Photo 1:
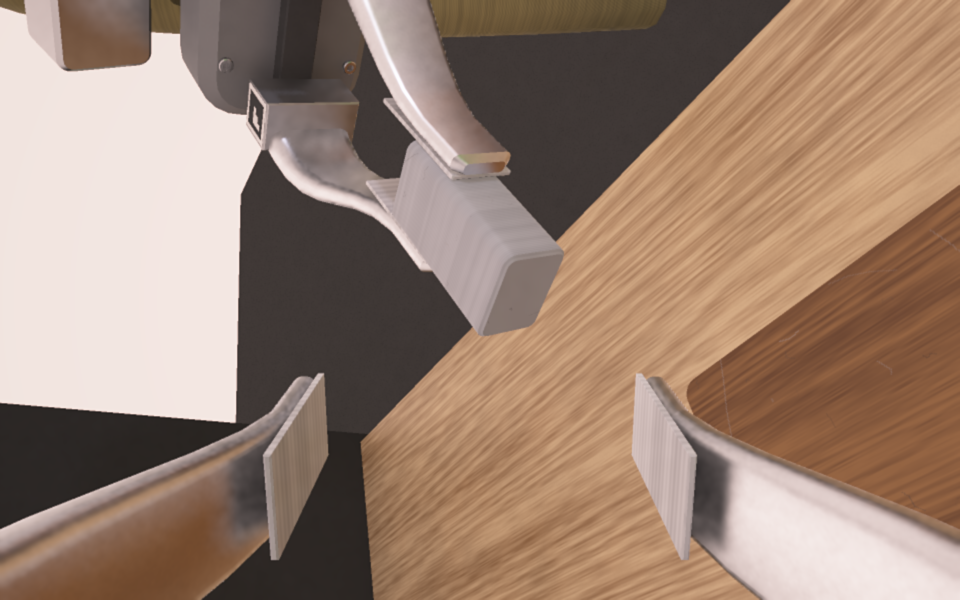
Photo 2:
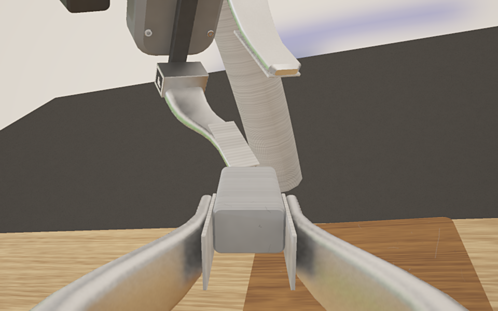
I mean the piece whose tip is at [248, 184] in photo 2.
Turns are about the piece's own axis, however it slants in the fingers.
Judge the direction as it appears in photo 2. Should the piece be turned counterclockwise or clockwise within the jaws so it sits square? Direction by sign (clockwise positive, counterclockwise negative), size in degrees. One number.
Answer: 0
